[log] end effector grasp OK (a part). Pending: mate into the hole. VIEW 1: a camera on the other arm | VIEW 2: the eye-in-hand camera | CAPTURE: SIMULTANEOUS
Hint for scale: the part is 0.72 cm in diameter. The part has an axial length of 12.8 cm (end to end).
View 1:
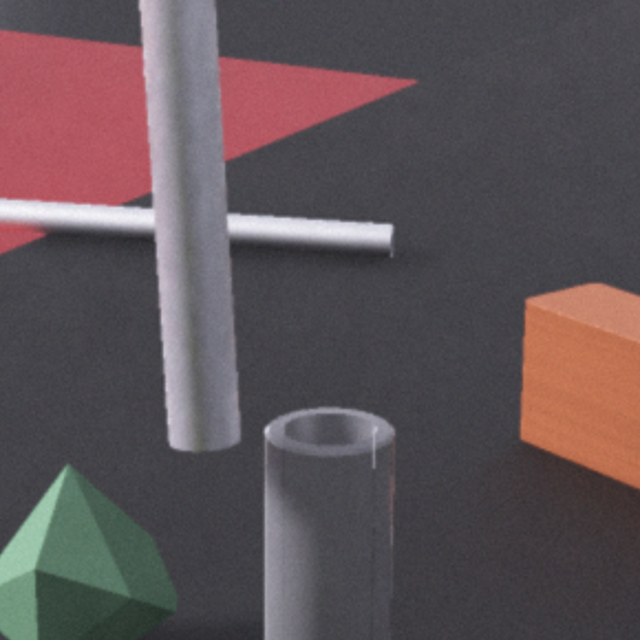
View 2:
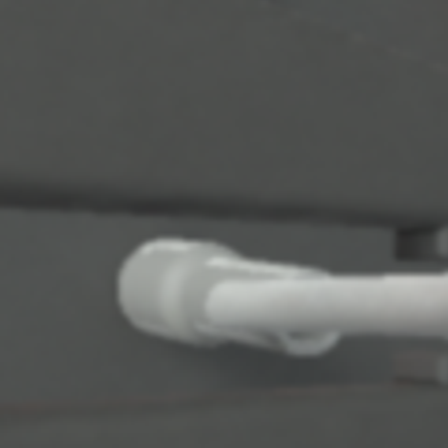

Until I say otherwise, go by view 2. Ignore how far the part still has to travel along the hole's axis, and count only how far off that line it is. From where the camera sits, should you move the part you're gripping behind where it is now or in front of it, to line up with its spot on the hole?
Behind

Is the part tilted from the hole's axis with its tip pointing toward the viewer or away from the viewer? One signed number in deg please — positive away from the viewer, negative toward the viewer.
2

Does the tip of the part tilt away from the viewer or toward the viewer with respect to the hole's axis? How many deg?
Away, 2 degrees

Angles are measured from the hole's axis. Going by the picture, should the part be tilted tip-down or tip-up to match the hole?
tip-up

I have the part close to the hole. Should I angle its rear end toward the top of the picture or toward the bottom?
Bottom

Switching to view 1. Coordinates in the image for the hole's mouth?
[330, 429]

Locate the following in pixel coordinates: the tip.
[205, 440]

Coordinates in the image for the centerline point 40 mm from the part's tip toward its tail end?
[181, 56]

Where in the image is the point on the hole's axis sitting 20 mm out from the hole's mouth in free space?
[332, 249]

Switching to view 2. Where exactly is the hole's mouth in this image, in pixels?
[311, 313]

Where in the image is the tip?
[229, 306]

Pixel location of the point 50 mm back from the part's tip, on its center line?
[415, 306]

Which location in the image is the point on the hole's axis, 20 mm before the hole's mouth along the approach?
[380, 325]

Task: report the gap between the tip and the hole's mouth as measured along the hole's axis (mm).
0.5 mm

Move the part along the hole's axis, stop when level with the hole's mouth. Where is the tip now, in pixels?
[228, 305]

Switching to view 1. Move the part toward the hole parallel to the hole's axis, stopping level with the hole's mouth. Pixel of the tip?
[205, 445]

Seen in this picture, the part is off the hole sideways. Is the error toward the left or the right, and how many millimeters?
Toward the left, 12.9 mm

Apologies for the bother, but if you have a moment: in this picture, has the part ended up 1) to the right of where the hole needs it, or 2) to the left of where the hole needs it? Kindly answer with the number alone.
2
